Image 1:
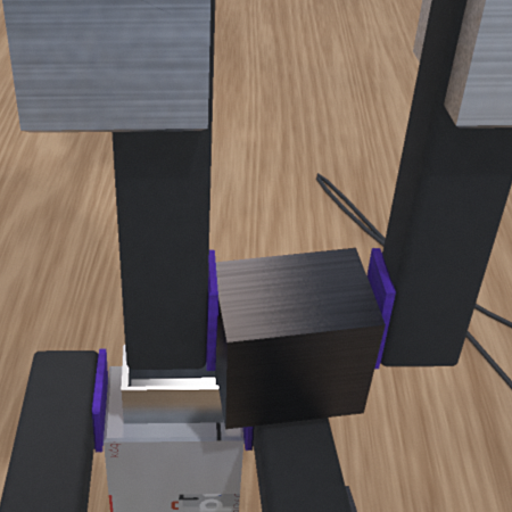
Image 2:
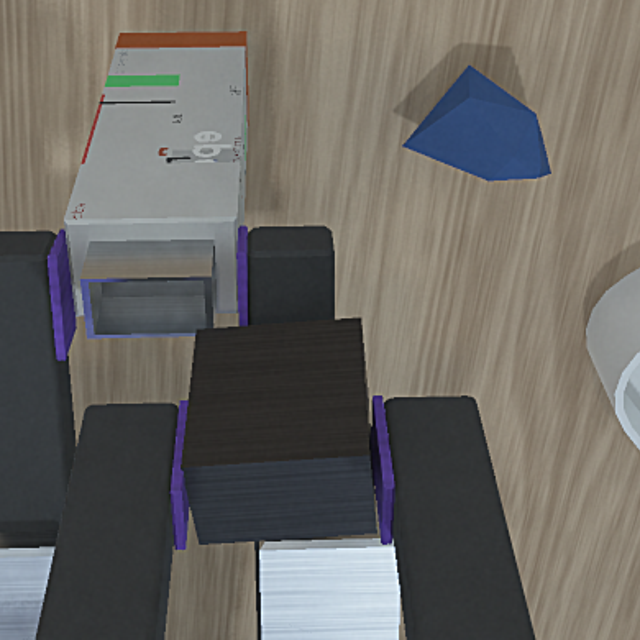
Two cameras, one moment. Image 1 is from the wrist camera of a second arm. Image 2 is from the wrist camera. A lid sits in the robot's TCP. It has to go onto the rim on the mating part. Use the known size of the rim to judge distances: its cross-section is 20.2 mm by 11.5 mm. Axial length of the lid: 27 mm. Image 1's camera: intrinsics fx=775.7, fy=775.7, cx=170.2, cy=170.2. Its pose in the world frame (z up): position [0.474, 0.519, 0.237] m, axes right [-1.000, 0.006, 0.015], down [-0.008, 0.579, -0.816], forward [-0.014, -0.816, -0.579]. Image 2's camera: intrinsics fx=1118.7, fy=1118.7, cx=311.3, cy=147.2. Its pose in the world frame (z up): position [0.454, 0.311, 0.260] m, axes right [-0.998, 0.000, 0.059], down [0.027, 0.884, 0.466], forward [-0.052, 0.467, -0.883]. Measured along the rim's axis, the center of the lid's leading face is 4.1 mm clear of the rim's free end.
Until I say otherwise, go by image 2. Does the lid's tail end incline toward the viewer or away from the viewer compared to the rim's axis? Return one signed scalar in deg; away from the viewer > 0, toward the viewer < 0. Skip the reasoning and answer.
+7

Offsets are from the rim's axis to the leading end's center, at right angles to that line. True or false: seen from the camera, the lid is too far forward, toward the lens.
False

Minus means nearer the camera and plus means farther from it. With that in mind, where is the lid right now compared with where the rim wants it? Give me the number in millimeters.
+6 mm

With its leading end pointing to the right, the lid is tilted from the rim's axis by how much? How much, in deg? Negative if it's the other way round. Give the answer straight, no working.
+1

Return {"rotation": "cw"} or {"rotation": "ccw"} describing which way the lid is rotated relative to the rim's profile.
{"rotation": "ccw"}

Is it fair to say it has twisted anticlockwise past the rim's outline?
Yes

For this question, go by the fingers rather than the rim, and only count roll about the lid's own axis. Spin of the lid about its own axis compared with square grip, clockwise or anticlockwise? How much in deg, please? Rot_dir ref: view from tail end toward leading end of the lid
Anticlockwise, 6°

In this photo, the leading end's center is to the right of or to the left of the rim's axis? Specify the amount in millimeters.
Right, 22 mm

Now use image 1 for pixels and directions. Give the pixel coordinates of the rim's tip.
(172, 365)

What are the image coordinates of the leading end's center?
(285, 382)

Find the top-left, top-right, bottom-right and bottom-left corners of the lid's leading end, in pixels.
(212, 352), (339, 338), (363, 414), (225, 430)

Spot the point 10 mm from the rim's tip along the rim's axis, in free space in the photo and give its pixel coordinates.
(172, 331)

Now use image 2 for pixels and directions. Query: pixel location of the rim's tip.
(148, 308)

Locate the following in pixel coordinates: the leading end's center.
(284, 360)

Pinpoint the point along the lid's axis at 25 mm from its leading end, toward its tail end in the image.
(281, 491)

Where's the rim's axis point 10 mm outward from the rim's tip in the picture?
(141, 348)

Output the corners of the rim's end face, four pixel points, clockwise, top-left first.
(79, 279), (211, 276), (214, 336), (86, 338)

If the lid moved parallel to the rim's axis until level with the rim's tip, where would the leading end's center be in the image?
(284, 344)

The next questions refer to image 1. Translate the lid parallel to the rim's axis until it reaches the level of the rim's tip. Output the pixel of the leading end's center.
(283, 396)

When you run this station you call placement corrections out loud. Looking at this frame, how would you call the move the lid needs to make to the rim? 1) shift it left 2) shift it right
1
